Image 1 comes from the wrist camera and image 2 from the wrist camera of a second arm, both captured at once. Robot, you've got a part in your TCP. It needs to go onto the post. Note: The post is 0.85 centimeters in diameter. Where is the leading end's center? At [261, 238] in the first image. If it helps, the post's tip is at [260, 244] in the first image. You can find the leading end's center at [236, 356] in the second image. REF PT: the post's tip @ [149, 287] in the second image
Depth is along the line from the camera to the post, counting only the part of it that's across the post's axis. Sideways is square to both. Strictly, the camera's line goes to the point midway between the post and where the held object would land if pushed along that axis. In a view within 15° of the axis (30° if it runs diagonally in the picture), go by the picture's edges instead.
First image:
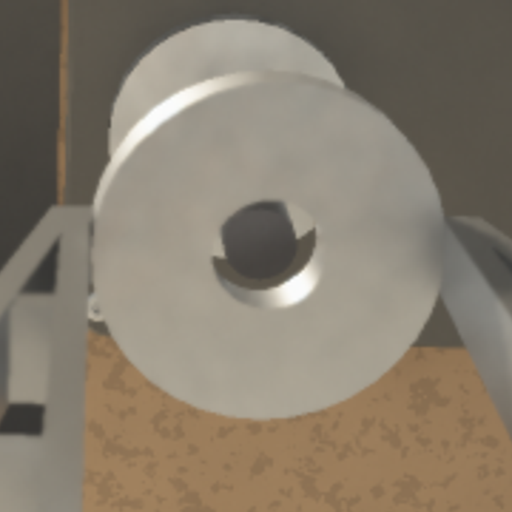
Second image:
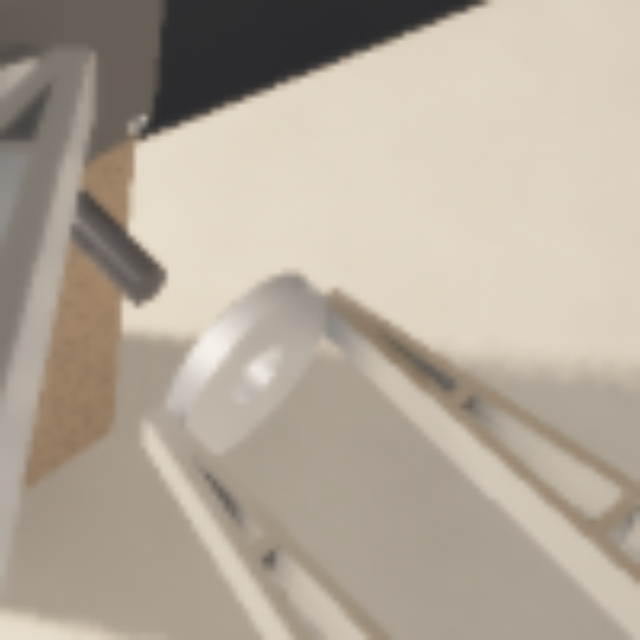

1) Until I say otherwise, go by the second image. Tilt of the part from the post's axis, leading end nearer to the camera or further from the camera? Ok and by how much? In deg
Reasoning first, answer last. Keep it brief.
If it were straight, the part would be seen about 67° from end-on
It's seen about 69° from end-on
Its rear end leans 69 - 67 = 2° further from the camera, so its leading end points nearer to the camera
So: Nearer, 2°
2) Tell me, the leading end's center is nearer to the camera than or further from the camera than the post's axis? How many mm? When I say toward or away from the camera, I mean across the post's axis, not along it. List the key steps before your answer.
The second image: leading end at [236, 356], post at [149, 287]
The first image: leading end at [261, 238], post at [260, 244]
Let g be the gap along the axis, d the offset away from the second image's camera, and s the offset downward in the second image
s ≈ -2.2 mm
In the second image it looks 18.1 mm out along the axis: 0.9 g + 0.44 d = 18.1
In the first image it looks -0.6 mm out along the axis: 0.33 g + 0.92 d + 0.2 s = -0.6
Solving: g = 24.5 mm, d = -9.0 mm
So: Nearer, 9.0 mm
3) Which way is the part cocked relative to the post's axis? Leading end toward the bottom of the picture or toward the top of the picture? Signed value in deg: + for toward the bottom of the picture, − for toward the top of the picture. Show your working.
Leading end at [236, 356]
10 mm back along its center line: [279, 395]
If it were straight, that would be at [277, 397]
The difference has a component of 3.5 px toward the top of the picture
At about 6.2 px/mm, that's 3.5 / 6.2 = 0.6 mm
Its rear end leans asin(0.6 / 10) = 3° that way, so its leading end points toward the bottom of the picture
So: 3
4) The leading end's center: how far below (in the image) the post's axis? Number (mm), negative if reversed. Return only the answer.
-2.2
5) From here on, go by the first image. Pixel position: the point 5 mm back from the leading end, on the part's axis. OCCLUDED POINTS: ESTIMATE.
[268, 254]
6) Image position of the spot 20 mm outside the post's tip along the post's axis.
[276, 306]
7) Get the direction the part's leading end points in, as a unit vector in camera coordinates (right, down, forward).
[-0.02, -0.24, 0.97]
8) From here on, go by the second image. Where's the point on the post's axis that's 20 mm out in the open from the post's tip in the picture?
[224, 362]
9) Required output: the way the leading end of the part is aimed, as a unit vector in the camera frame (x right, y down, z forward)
[-0.69, -0.51, 0.52]
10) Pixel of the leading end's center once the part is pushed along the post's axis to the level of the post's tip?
[141, 262]
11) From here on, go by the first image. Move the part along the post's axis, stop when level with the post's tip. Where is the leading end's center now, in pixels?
[242, 169]
